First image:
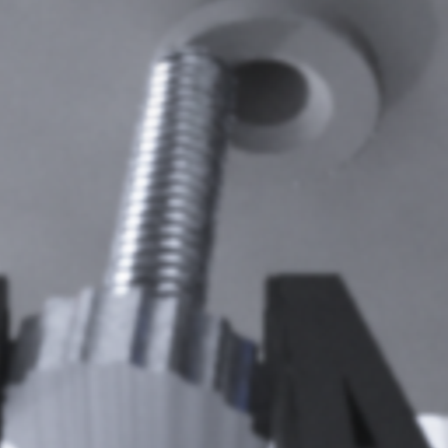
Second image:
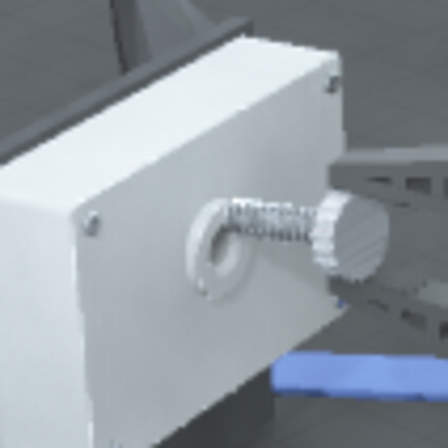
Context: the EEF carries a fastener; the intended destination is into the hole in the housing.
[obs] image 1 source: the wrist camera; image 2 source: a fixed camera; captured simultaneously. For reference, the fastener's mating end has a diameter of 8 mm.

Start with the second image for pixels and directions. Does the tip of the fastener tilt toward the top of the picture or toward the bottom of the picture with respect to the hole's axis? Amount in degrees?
3° down
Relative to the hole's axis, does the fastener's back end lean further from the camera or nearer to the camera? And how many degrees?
8° nearer
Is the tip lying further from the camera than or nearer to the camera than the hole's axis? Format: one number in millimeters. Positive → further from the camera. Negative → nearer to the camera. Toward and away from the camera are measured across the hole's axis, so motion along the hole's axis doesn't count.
0.3
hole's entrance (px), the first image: [265, 106]
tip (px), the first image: [193, 75]
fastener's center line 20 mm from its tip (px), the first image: [160, 263]
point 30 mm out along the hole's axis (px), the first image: [274, 390]
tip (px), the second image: [235, 215]
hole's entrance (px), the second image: [225, 249]
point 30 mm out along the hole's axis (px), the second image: [341, 276]
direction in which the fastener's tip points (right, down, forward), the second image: [-0.75, -0.23, 0.62]
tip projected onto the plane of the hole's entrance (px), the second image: [233, 215]
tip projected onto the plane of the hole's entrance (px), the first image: [193, 70]
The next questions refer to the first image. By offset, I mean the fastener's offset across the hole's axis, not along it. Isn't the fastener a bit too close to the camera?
Yes
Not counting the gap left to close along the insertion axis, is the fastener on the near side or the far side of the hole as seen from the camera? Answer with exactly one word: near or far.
near
